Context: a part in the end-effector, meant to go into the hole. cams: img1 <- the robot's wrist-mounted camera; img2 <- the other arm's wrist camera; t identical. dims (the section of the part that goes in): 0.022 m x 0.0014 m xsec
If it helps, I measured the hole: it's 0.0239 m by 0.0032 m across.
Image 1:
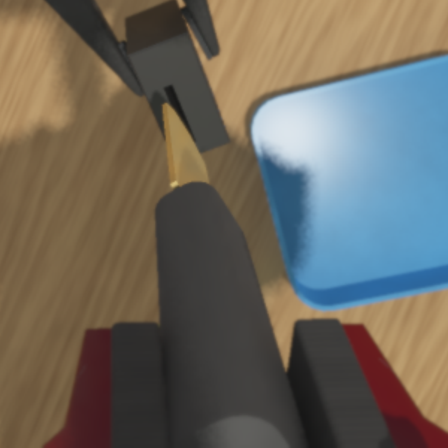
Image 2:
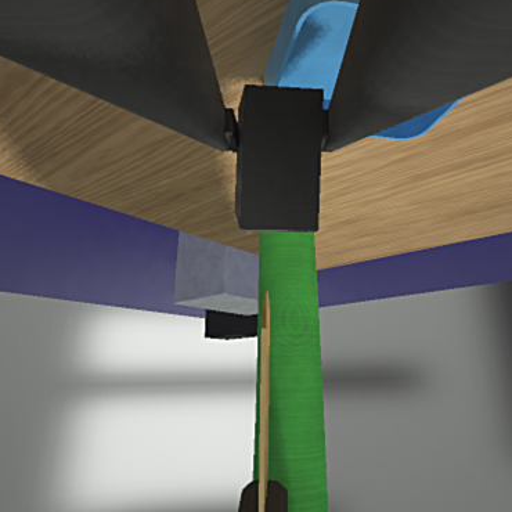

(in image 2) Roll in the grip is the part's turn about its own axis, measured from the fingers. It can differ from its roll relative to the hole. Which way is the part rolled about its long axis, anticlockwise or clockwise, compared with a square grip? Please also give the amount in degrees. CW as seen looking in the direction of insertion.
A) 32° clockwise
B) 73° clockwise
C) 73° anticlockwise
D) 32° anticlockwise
D
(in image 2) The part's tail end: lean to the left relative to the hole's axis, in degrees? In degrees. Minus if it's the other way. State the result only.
-1
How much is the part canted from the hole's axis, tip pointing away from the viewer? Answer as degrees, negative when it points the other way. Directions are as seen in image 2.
+8
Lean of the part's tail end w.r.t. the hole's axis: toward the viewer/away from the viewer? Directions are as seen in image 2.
Toward
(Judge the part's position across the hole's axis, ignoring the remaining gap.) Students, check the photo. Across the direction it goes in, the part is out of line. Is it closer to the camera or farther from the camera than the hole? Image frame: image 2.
Closer
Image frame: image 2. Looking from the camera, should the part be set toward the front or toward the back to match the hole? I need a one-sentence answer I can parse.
It should be set toward the back.
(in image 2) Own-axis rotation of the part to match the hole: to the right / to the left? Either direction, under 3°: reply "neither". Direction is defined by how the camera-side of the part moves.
Right
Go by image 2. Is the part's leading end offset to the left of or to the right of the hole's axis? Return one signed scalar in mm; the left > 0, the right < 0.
-2.1
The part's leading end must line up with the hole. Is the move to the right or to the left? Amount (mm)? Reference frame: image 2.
Left, 2.1 mm
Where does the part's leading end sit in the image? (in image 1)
(182, 124)
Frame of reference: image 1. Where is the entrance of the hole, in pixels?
(180, 115)
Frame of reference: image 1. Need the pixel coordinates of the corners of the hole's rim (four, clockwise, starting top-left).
(163, 87), (172, 84), (196, 141), (187, 145)
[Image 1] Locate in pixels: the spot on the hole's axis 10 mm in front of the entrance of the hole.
(183, 129)
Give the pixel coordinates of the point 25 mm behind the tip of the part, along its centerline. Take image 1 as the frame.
(188, 158)
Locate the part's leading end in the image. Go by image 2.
(266, 293)
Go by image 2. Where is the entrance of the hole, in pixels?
(262, 220)
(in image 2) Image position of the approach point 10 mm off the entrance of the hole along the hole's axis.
(260, 250)
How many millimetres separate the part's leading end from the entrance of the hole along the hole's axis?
21.8 mm
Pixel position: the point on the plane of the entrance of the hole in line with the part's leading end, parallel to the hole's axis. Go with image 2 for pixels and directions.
(268, 223)
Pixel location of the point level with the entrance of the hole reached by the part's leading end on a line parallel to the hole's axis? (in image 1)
(175, 93)
